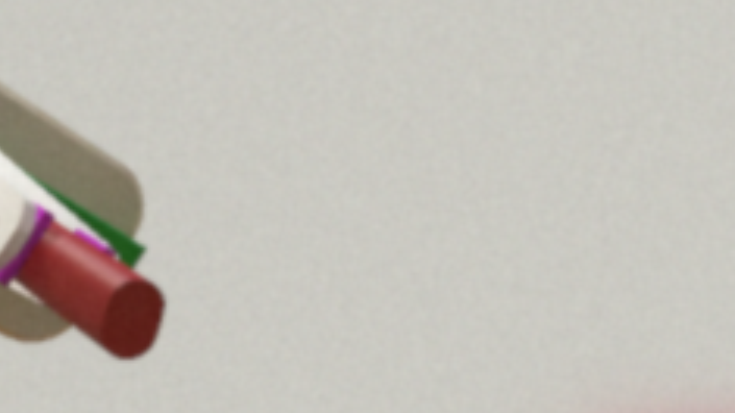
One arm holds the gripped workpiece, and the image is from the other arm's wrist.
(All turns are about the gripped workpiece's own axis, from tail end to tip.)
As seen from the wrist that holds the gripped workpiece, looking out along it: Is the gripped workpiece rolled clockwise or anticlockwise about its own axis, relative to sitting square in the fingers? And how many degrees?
Clockwise, 20°
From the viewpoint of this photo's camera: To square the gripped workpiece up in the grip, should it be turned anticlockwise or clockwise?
Clockwise
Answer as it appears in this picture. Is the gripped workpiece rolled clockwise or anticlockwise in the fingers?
Anticlockwise
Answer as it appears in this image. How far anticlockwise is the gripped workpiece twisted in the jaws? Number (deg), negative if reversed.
20
